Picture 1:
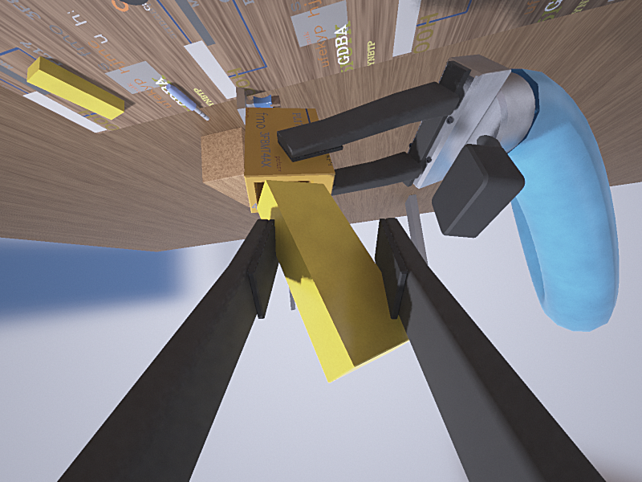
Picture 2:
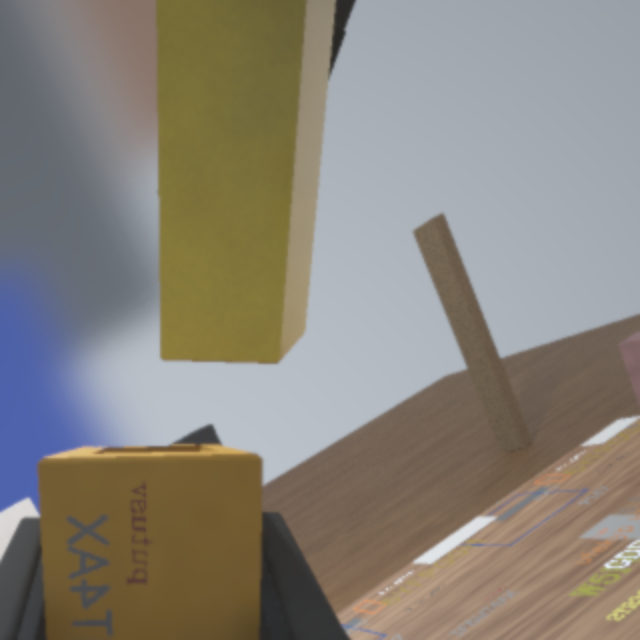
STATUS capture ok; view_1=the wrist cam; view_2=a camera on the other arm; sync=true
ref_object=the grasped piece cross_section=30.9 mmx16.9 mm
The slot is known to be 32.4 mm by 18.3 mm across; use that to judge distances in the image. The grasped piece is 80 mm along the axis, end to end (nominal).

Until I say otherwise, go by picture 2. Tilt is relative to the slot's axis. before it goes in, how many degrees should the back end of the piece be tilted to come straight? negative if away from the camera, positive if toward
-15°

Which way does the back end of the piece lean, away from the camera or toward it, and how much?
Toward the camera, 15 degrees.

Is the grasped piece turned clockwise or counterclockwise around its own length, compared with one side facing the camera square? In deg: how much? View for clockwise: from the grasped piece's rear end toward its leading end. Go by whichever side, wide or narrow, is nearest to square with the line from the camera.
11° clockwise

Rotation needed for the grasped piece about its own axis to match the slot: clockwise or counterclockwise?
counterclockwise

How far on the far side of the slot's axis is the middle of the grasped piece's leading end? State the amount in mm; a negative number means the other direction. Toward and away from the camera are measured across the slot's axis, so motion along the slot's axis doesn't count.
-0.9

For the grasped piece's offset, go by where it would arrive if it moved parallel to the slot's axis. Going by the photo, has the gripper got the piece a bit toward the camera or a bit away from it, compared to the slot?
A bit toward the camera, 0.9 mm.

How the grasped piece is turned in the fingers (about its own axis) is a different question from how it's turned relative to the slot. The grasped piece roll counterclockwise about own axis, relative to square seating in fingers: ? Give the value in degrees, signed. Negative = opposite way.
-27
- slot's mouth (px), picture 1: (284, 193)
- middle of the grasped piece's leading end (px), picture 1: (290, 195)
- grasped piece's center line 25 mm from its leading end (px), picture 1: (311, 233)
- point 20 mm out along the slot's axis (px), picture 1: (287, 220)
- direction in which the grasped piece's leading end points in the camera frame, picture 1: [-0.42, -0.76, 0.50]
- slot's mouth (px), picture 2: (154, 448)
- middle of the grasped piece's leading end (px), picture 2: (240, 346)
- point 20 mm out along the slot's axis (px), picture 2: (152, 323)
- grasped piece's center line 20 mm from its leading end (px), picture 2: (246, 201)
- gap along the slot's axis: 15.9 mm
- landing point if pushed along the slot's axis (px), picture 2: (239, 447)
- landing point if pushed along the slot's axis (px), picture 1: (288, 174)

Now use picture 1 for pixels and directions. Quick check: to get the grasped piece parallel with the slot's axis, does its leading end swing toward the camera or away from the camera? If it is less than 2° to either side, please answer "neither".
neither
